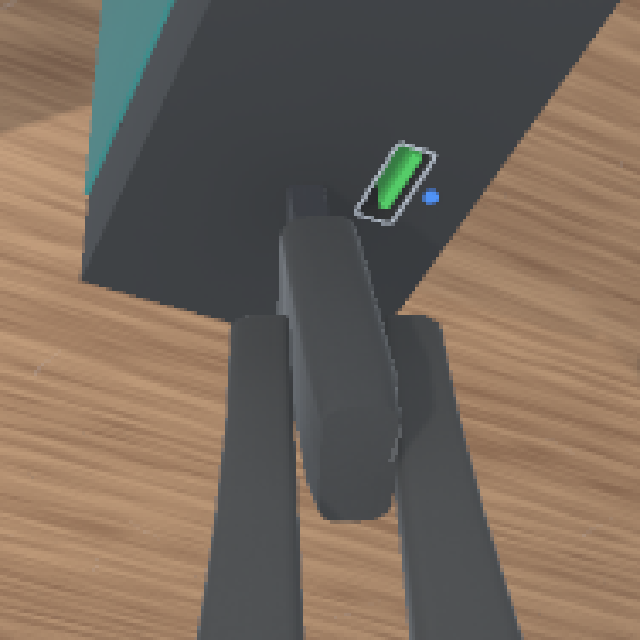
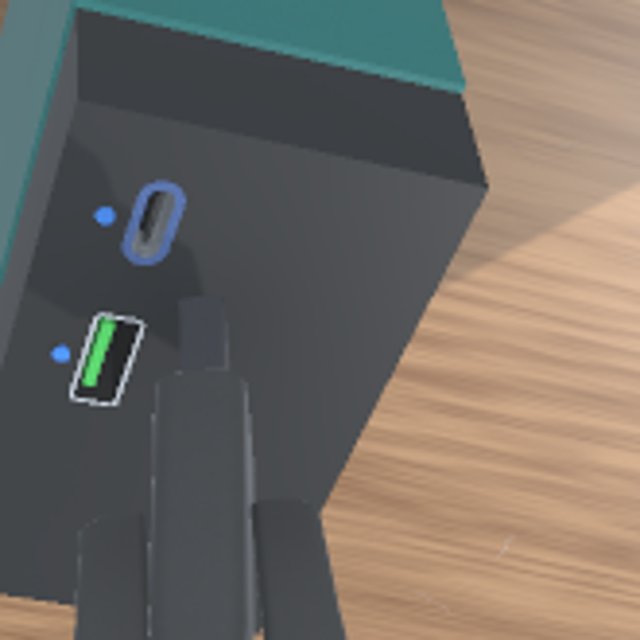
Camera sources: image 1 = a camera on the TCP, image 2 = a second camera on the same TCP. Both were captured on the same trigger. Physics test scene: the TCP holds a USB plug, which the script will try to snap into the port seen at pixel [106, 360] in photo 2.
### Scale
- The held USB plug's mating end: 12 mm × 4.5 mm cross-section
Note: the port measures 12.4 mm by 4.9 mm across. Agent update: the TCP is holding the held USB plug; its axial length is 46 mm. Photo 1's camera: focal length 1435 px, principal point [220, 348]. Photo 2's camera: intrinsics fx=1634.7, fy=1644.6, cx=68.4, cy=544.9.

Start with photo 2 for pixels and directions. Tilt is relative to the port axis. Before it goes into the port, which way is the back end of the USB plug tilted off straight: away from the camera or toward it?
The back end is tilted 10° away from the camera.

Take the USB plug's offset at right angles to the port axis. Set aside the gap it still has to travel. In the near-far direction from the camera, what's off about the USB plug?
It's too near the camera.

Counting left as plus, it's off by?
-11.3 mm

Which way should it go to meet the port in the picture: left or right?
Left

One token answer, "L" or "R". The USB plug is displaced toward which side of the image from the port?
R

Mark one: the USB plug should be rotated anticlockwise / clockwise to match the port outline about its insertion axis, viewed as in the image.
clockwise

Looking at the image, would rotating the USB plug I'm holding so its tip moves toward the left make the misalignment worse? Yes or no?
No
